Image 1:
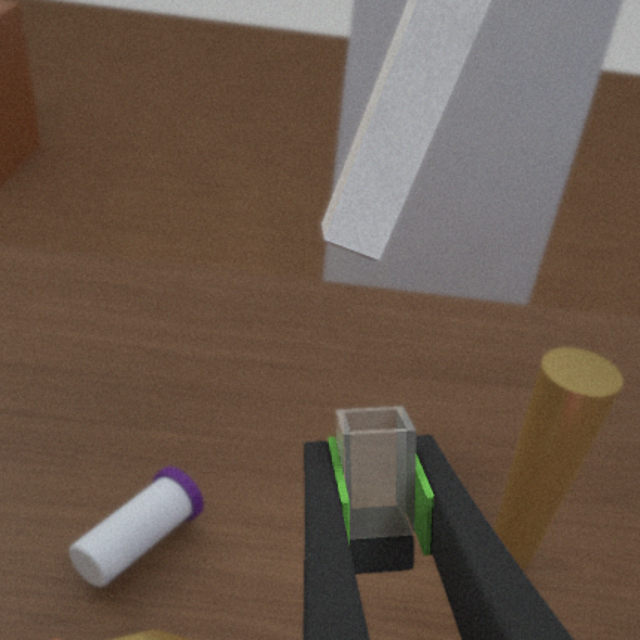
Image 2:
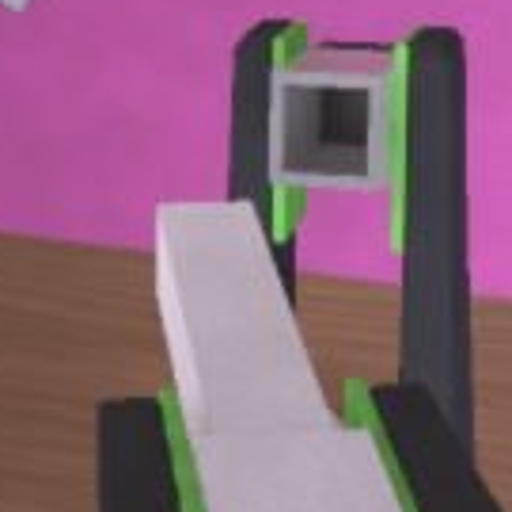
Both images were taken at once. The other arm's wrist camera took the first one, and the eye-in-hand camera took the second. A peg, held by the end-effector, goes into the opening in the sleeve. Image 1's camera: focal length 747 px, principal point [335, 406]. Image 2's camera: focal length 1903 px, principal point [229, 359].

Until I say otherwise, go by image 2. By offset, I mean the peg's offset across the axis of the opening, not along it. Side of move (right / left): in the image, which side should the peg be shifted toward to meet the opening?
Right
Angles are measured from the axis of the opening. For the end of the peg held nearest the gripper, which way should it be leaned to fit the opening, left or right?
left
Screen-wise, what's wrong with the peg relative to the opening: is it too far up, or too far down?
It's too far down on the screen.
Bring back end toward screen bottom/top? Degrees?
Toward screen top, 8.8°
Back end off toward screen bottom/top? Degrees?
Toward screen bottom, 8.8°
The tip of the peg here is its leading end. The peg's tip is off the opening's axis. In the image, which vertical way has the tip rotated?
Up
